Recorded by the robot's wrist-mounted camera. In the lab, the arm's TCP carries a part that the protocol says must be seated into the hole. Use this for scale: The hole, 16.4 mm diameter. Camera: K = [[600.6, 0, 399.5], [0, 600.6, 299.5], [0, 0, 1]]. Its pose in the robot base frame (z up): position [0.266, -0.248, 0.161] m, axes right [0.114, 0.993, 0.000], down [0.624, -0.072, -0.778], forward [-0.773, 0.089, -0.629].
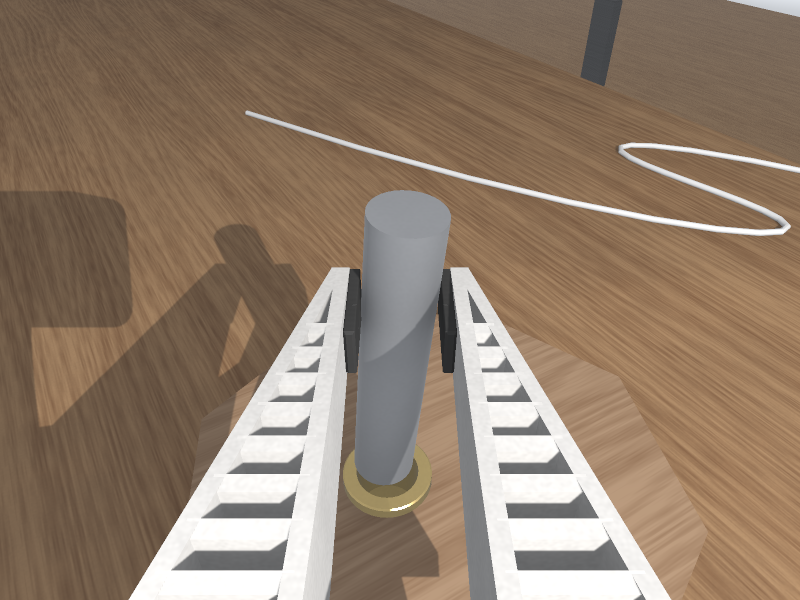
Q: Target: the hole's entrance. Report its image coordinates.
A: [387, 470]

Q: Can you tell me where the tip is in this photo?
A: [383, 459]

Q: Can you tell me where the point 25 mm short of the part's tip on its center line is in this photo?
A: [389, 398]

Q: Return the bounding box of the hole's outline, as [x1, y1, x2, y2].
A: [356, 445, 418, 497]

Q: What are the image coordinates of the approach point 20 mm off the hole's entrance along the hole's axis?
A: [386, 421]

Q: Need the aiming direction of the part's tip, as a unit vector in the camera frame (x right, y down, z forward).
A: [-0.07, 0.74, 0.66]

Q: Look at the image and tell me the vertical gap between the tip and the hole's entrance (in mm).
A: 3.4

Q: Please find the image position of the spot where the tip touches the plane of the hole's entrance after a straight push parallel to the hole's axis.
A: [383, 466]

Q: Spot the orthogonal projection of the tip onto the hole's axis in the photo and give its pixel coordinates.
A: [387, 462]

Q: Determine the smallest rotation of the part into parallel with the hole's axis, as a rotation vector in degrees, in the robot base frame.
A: [4, -3, 0]

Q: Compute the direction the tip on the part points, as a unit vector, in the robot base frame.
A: [-0.06, -0.07, -1.00]

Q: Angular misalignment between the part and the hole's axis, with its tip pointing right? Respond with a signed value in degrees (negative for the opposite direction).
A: -4

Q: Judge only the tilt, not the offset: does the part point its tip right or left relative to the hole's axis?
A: left

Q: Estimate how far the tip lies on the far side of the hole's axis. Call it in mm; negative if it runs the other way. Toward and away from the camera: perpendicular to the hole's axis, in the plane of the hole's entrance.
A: 1.1

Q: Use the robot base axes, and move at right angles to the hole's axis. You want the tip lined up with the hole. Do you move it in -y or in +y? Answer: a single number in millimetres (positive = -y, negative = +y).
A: -0.8

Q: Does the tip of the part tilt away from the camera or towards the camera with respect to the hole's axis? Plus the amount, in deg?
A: 3° away

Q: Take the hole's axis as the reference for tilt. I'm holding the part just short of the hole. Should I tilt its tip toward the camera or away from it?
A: Toward the camera.

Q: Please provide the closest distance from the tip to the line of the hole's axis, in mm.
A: 1.5
